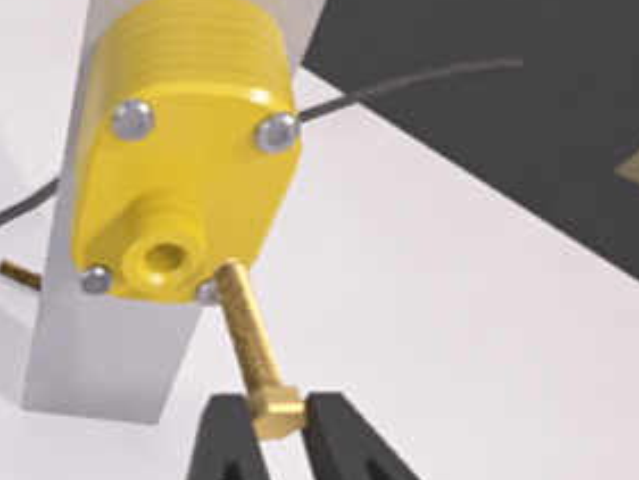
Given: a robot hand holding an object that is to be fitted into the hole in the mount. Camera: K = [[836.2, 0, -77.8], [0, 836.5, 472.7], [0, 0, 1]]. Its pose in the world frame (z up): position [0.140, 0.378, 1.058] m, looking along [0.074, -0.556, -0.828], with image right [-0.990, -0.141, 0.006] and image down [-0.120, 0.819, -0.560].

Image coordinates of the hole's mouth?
(163, 263)
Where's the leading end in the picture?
(228, 270)
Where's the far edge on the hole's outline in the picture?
(164, 278)
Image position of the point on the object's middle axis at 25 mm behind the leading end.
(269, 404)
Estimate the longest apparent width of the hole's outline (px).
42 px
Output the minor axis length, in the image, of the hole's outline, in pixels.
30 px
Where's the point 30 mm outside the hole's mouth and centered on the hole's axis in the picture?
(167, 415)
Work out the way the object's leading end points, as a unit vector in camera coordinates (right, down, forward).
[-0.02, -0.85, 0.53]
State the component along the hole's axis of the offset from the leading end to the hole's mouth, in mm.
3 mm
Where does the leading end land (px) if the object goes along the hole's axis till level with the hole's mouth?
(227, 258)
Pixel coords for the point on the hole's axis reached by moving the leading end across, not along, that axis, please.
(163, 275)
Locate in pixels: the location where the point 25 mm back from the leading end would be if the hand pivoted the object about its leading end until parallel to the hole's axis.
(240, 399)
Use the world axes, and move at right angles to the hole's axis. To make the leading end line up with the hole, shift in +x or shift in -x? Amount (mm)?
+x, 9 mm
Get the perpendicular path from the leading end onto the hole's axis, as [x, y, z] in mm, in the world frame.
[9.1, 0.0, -2.3]
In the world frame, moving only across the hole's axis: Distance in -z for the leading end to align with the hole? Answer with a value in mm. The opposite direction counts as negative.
2
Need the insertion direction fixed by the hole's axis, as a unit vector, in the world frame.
[0.00, -1.00, 0.00]
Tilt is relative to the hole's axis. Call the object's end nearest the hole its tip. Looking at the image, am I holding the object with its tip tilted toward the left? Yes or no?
Yes
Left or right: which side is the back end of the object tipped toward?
Right
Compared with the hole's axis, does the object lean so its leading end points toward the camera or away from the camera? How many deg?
Toward, 5°
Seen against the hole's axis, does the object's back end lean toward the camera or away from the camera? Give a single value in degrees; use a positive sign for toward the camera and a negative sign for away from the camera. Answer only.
-5
